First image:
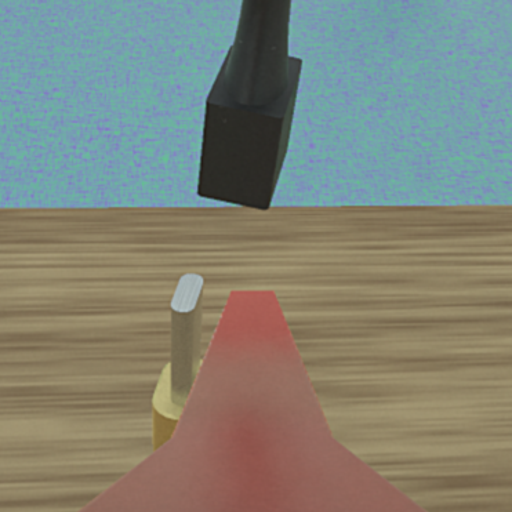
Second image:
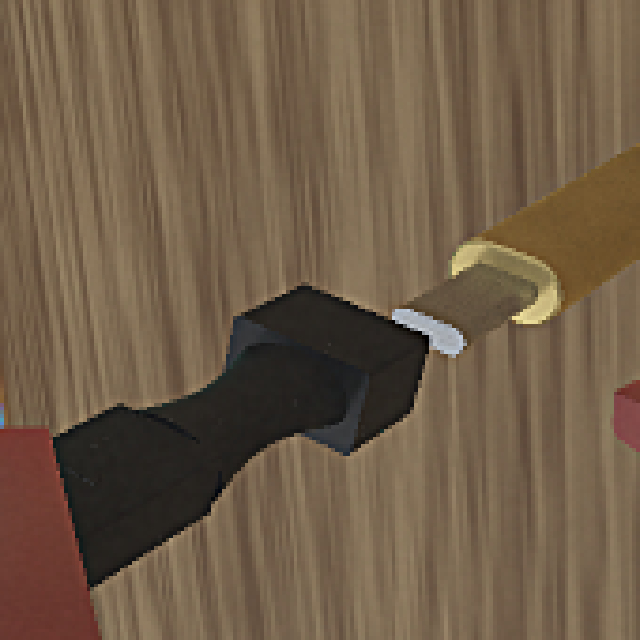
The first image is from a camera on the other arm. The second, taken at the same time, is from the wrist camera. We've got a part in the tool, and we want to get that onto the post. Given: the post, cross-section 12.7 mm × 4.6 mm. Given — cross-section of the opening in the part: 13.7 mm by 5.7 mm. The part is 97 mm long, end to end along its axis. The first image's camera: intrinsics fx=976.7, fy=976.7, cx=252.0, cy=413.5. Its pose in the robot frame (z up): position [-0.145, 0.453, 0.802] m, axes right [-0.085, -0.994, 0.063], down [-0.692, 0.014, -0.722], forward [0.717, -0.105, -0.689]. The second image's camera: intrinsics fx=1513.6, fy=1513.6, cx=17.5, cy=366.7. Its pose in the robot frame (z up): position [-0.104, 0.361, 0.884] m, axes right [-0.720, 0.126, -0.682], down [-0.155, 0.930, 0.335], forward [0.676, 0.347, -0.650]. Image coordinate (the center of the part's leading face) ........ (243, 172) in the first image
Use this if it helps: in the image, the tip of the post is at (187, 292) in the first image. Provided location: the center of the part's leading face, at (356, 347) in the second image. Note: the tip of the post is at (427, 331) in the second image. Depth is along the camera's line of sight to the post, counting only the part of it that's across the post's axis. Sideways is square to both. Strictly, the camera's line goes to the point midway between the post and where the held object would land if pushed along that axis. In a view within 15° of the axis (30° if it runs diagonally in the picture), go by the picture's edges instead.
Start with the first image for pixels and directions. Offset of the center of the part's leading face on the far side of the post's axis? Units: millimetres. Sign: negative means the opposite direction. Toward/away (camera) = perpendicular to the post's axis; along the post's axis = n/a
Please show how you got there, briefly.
The first image: leading end at (243, 172), post at (187, 292)
The second image: leading end at (356, 347), post at (427, 331)
Let g be the gap along the axis, d the offset away from the first image's camera, and s the offset to the right in the first image
s ≈ 9.4 mm
In the first image it looks 20.7 mm out along the axis: 0.8 g + 0.6 d - 0.02 s = 20.7
In the second image it looks -3.2 mm across the axis (down is positive): -0.66 d - 0.75 s = -3.2
Solving: g = 30.5 mm, d = -5.8 mm
Answer: -5.8

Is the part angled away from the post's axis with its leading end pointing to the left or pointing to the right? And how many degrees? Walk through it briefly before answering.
Leading end at (243, 172)
20 mm back along its center line: (258, 62)
If it were straight, that would be at (250, 58)
The difference has a component of 7.8 px to the right
At about 6.37 px/mm, that's 7.8 / 6.37 = 1.2 mm
Its back end leans asin(1.2 / 20) = 3° that way, so its leading end points to the left
Answer: 3° left

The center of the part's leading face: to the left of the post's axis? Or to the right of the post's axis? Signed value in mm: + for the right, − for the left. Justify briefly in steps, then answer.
Leading end at (243, 172), post at (187, 292)
Gap along the axis ≈ 30.4 mm
Pushed straight on, it lands at (234, 312)
Its miss has a component of 48.2 px to the right
Scale that way ≈ 5.14 px/mm
Offset = 48.2 / 5.14 = 9.4 mm
Answer: +9.4

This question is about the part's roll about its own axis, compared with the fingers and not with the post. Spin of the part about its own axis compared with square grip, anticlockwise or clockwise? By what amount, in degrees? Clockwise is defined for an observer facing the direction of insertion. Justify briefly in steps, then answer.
Across its leading end, its midline runs from (208, 164) to (278, 179)
Square in the fingers, that would run from (208, 166) to (278, 178)
So it's rolled about 4° clockwise
Answer: 4° clockwise
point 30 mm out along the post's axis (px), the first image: (190, 154)
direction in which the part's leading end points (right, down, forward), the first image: [-0.12, 0.68, 0.72]
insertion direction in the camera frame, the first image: [-0.06, 0.72, 0.69]
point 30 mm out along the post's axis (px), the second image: (320, 398)
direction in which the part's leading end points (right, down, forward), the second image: [0.65, -0.29, 0.70]
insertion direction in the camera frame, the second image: [0.68, -0.33, 0.65]
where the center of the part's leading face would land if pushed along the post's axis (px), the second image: (464, 281)
